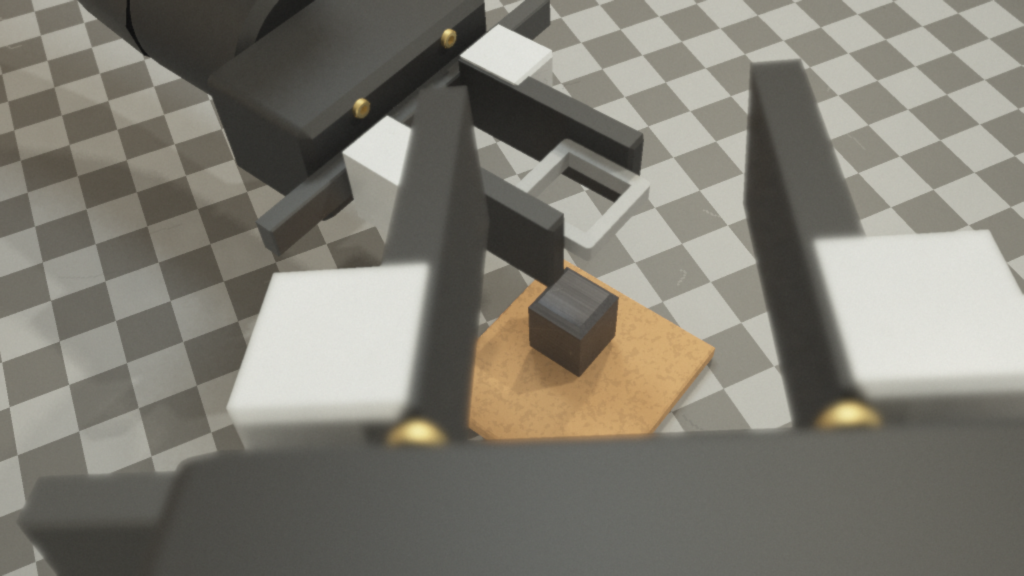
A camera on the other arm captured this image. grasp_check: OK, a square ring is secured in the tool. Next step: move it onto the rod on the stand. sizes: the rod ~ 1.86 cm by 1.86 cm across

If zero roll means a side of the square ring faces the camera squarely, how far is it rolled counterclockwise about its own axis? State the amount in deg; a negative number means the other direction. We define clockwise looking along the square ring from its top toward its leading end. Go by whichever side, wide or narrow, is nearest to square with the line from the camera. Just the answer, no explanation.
-35
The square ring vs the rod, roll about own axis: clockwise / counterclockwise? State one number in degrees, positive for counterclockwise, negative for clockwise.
0
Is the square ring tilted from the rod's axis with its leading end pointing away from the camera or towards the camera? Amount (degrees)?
0 deg
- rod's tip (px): (573, 298)
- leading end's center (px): (576, 205)
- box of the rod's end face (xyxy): [537, 269, 609, 327]
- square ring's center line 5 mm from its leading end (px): (577, 191)
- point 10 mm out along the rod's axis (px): (574, 276)
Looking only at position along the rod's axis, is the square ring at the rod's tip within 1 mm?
no
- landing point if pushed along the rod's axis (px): (574, 298)
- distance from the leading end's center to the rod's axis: 0.1 mm
